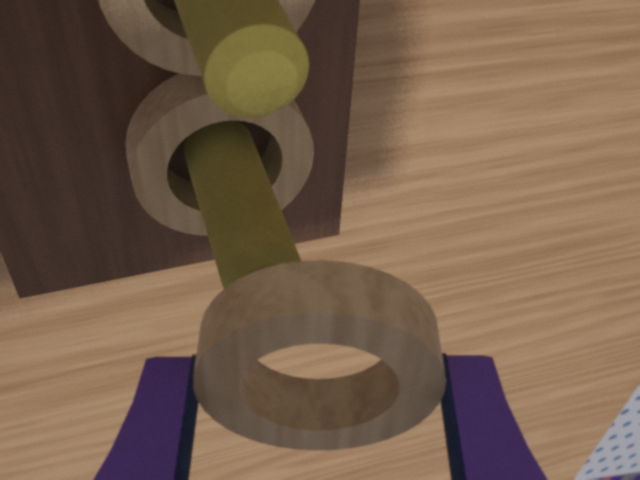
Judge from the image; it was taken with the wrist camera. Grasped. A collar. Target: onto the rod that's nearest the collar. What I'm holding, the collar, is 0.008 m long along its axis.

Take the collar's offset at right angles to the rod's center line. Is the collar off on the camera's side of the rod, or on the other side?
the camera's side
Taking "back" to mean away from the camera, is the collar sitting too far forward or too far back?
too far forward
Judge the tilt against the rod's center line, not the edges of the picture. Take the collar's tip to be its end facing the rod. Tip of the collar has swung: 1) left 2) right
2
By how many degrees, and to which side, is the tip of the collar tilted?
17° to the right
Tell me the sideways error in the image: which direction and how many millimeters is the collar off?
Right, 4.3 mm
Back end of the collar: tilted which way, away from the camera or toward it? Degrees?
Toward the camera, 4°
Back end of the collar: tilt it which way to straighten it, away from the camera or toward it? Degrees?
Away from the camera, 4°
